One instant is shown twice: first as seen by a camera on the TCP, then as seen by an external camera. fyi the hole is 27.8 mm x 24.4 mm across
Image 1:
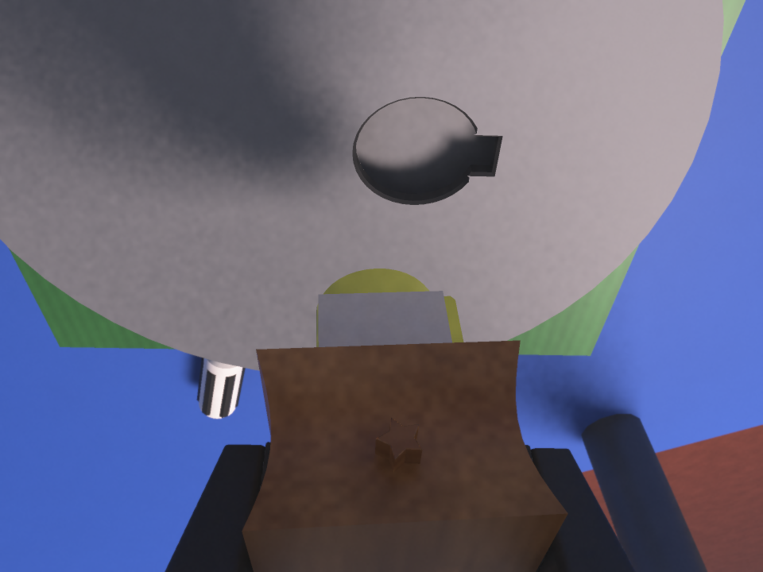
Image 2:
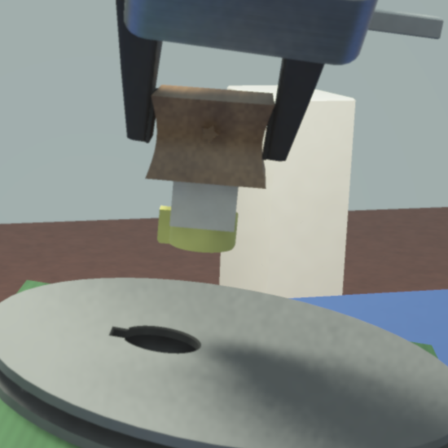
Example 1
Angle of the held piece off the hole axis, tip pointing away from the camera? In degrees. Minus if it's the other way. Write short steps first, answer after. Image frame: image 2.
If it were straight, the held piece would be seen about 77° from end-on
It's seen about 77° from end-on
Its tail end leans 77 - 77 = 0°
So: 0
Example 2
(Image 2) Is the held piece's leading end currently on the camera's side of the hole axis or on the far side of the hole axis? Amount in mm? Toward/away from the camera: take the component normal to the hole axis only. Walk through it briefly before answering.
Image 2: tip at (201, 244), hole at (161, 339)
Image 1: tip at (375, 307), hole at (417, 154)
Let g be the gap along the axis, d the offset away from image 2's camera, and s the offset to the right in image 2
s ≈ 8.2 mm
In image 2 it looks 31.7 mm out along the axis: 0.95 g + 0.32 d = 31.7
In image 1 it looks 26.5 mm out along the axis: 0.58 g + 0.81 d - 0.09 s = 26.5
Solving: g = 29.0 mm, d = 12.8 mm
So: far side, 12.8 mm
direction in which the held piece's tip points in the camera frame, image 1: [-0.07, -0.72, 0.69]
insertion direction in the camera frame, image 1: [-0.01, -0.72, 0.69]
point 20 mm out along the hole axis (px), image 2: (170, 278)
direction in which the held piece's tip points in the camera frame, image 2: [-0.06, 0.96, 0.26]
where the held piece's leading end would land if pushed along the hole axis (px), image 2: (188, 331)
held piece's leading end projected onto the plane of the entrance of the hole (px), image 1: (375, 204)
